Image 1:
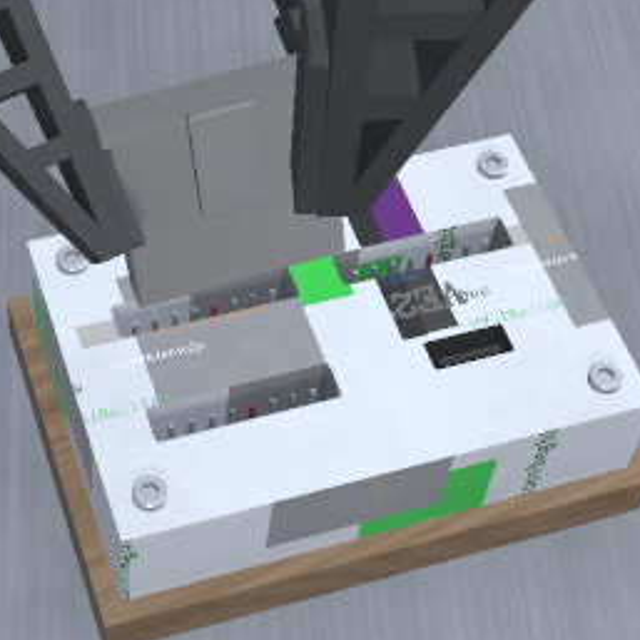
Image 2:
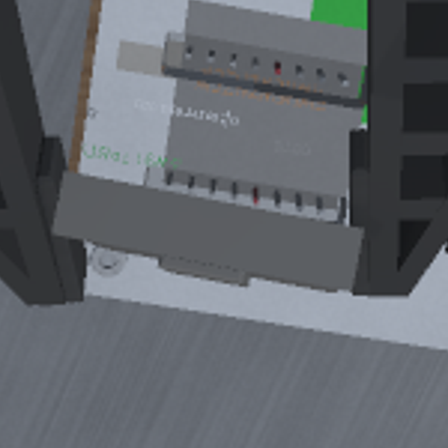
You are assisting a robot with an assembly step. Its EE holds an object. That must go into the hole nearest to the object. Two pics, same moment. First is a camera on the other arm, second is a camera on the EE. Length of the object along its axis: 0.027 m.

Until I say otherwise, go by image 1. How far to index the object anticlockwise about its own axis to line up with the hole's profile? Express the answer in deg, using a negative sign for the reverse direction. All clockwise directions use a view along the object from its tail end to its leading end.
1
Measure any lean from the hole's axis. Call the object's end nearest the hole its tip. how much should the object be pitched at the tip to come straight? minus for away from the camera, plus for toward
-13°
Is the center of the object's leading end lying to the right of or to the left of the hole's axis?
left
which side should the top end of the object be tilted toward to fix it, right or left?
right
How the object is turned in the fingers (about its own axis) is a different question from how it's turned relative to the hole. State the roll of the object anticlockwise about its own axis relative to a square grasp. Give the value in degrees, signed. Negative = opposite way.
-12
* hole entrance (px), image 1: [243, 402]
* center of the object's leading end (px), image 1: [238, 267]
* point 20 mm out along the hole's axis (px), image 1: [253, 321]
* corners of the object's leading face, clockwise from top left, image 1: [129, 282], [332, 226], [347, 252], [140, 310]
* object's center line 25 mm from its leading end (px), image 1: [214, 106]
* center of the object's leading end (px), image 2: [224, 247]
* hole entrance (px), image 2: [245, 202]
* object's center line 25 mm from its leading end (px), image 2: [209, 232]
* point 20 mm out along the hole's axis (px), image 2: [245, 235]
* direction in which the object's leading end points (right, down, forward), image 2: [-0.03, 0.03, 1.00]
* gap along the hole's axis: 31.8 mm
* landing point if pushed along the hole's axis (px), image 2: [227, 192]
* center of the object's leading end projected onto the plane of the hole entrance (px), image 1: [224, 400]
